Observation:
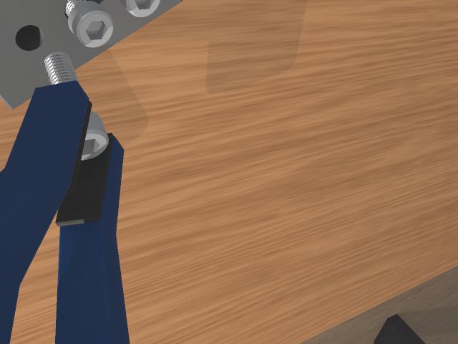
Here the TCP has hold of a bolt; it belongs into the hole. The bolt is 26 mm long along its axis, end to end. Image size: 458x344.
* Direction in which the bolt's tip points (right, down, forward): [-0.39, -0.77, 0.50]
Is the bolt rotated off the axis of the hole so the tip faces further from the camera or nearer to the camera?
Nearer
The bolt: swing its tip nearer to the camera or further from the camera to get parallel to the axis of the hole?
Further
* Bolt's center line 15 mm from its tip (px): [73, 108]
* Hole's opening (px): [29, 38]
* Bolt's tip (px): [57, 60]
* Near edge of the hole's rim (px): [21, 27]
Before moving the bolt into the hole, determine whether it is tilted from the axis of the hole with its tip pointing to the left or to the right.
Right
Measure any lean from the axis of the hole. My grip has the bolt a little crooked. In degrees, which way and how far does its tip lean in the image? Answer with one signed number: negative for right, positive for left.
-12°
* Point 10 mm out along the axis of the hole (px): [43, 57]
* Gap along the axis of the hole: 14 mm
